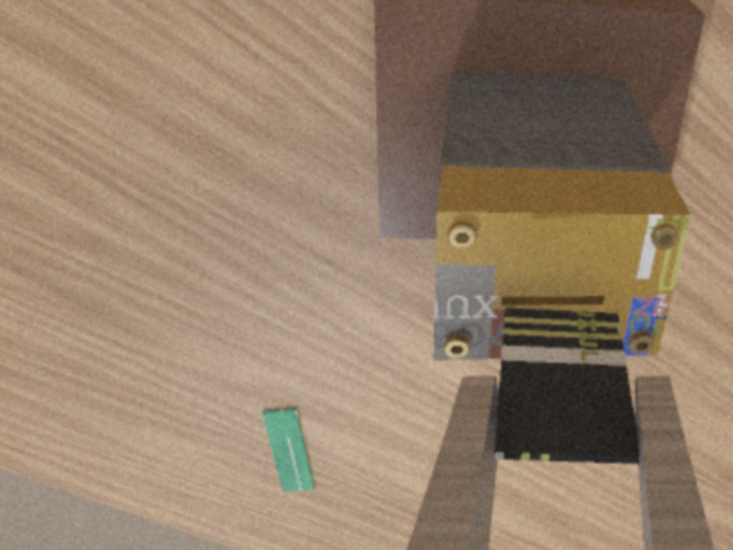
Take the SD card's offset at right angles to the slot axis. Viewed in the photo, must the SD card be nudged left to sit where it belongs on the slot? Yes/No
Yes

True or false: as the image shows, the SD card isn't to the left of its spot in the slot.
True

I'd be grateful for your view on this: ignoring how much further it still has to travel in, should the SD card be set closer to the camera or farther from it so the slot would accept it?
farther

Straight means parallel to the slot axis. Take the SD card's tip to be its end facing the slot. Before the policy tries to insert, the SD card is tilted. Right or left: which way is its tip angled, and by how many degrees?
Right, 5 degrees

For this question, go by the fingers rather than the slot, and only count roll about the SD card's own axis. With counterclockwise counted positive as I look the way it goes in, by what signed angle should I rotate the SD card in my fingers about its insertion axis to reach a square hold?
8°

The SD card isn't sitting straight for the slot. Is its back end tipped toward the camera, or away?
Toward

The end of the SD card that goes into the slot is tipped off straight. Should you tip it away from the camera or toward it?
toward

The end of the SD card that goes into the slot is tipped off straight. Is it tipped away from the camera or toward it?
away
